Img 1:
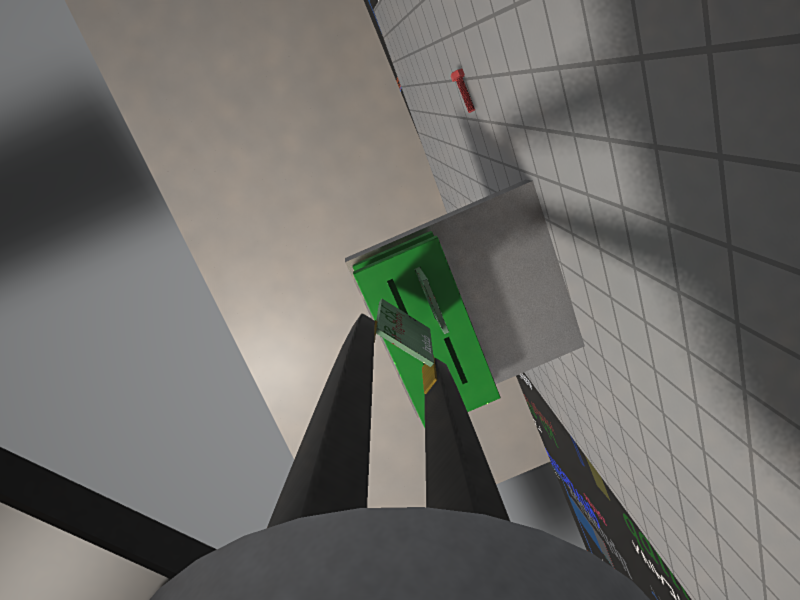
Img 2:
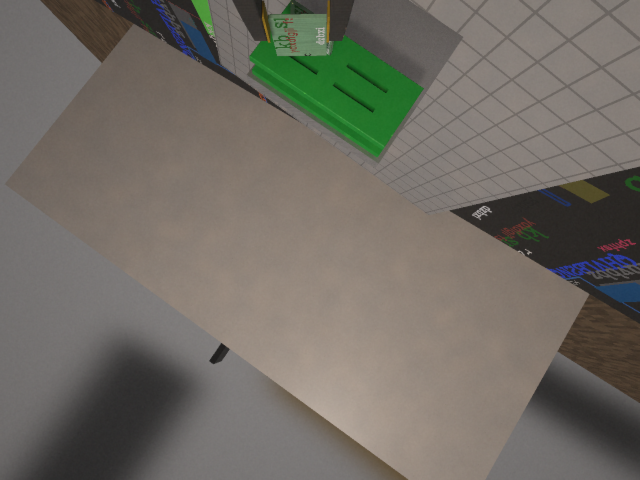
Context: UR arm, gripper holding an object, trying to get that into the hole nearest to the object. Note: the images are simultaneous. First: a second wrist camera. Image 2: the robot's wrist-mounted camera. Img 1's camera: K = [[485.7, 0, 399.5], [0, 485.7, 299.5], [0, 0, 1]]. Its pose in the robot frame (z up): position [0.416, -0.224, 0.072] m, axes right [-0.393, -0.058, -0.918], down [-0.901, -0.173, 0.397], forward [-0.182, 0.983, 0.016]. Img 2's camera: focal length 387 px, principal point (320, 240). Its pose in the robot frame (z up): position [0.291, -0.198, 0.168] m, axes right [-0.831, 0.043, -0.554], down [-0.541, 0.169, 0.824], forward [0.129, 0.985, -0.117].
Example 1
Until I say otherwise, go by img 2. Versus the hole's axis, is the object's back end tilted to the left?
Yes
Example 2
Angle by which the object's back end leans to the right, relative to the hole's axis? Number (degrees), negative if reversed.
-4
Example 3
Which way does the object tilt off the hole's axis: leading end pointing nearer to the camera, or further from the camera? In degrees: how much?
Further, 6°
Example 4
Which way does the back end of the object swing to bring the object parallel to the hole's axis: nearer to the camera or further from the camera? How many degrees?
Further, 6°
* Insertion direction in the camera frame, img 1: [-0.11, -0.29, 0.95]
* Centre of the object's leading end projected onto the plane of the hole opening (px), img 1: (402, 310)
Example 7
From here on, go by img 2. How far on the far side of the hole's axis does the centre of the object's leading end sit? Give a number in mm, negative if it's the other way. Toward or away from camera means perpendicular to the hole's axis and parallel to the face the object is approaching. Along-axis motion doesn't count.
-1.3
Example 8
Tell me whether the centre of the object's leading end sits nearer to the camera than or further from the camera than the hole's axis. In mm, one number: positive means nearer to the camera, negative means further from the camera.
1.3
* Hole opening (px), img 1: (400, 305)
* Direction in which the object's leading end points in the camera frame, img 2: [0.01, 0.00, 1.00]
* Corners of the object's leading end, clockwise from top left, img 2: (277, 51), (326, 51), (326, 55), (277, 56)
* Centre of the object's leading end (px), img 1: (404, 315)
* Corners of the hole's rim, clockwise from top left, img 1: (386, 281), (392, 278), (414, 328), (408, 331)
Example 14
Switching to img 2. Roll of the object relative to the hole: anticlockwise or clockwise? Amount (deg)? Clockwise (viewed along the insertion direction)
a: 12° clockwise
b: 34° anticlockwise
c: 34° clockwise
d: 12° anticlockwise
b
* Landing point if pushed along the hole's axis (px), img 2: (301, 61)
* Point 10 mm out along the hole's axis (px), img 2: (297, 47)
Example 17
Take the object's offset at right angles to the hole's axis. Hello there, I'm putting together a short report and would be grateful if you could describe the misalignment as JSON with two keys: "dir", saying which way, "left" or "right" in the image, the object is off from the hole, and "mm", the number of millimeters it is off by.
{"dir": "right", "mm": 2.0}
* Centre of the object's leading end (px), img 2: (301, 53)
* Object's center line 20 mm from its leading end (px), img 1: (404, 334)
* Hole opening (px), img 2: (297, 59)
